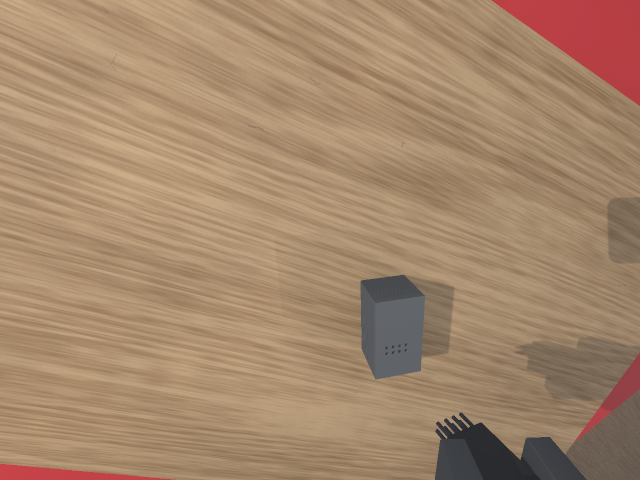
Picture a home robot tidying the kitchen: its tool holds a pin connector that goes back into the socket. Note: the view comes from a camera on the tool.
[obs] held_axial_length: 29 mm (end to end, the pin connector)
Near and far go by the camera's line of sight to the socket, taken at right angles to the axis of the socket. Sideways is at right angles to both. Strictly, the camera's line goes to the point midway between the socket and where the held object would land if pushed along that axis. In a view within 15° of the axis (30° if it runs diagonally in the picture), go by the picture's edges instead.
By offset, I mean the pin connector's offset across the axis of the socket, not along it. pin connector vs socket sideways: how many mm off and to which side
2.2 mm, right
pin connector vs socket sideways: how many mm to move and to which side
2.2 mm, left
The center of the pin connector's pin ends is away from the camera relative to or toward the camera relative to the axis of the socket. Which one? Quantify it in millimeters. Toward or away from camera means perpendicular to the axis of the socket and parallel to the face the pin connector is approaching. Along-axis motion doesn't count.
3.7 mm toward
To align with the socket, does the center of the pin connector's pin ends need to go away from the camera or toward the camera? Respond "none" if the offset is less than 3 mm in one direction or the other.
away
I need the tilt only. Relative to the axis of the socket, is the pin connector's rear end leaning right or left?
right
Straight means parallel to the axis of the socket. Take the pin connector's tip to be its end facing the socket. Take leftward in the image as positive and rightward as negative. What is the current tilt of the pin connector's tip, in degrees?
10°
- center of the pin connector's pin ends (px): [448, 422]
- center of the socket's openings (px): [396, 349]
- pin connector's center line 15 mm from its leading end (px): [481, 458]
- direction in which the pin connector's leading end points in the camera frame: [-0.37, -0.26, 0.89]
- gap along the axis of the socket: 47.5 mm
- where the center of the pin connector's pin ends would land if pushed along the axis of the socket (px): [397, 342]
